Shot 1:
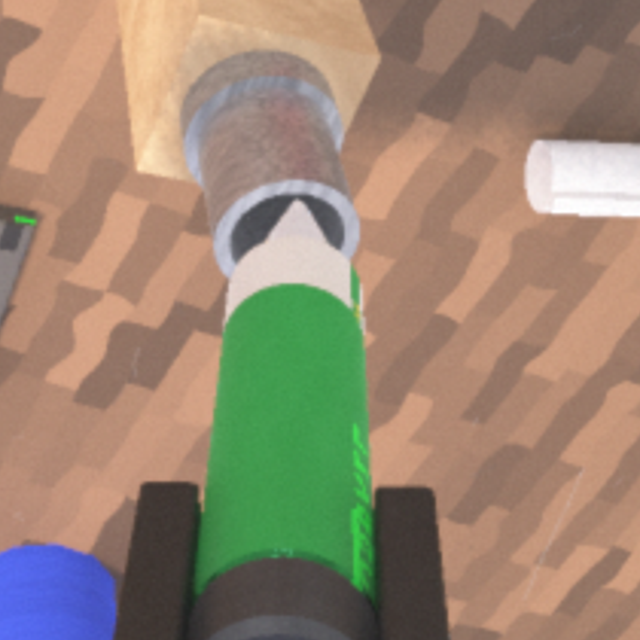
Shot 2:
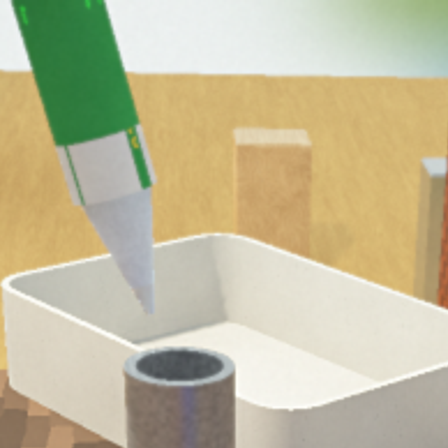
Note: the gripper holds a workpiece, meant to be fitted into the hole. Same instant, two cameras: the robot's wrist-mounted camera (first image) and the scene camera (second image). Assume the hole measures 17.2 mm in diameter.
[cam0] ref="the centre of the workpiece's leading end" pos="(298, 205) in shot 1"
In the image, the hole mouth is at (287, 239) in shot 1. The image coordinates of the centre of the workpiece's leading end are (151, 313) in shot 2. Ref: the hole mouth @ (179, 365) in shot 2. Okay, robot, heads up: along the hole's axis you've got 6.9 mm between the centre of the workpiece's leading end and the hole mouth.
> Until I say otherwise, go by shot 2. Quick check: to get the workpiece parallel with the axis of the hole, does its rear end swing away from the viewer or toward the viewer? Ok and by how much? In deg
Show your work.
If it were straight, the workpiece would be seen about 71° from end-on
It's seen about 78° from end-on
Its rear end leans 78 - 71 = 7° away from the viewer, so its leading end points toward the viewer
Answer: toward, 7°
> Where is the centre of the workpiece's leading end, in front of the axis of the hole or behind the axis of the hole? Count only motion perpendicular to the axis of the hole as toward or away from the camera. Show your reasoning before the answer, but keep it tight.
Shot 2: leading end at (151, 313), hole at (179, 365)
Shot 1: leading end at (298, 205), hole at (287, 239)
Let g be the gap along the axis, d the offset away from shot 2's camera, and s the offset to the right in shot 2
s ≈ -5.4 mm
In shot 2 it looks 10.1 mm out along the axis: 0.94 g + 0.35 d = 10.1
In shot 1 it looks -4.1 mm out along the axis: 0.67 g - 0.58 d + 0.47 s = -4.1
Solving: g = 6.8 mm, d = 10.6 mm
Answer: behind
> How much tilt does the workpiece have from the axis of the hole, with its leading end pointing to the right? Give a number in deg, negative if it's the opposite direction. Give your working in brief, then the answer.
Leading end at (151, 313)
50 mm back along its center line: (73, 52)
If it were straight, that would be at (143, 47)
The difference has a component of 71.7 px to the left
At about 5.49 px/mm, that's 71.7 / 5.49 = 13.1 mm
Its rear end leans asin(13.1 / 50) = 15° that way, so its leading end points to the right
Answer: +15
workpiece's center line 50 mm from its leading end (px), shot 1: (290, 424)
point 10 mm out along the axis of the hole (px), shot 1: (298, 286)
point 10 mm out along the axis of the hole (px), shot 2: (178, 315)
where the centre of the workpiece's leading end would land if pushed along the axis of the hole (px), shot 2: (151, 346)
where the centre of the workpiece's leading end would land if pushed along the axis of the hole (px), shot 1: (290, 174)
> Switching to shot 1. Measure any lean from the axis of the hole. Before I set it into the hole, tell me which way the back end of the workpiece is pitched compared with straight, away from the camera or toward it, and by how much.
Toward the camera by 14°
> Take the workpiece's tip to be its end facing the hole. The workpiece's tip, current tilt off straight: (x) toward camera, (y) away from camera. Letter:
y
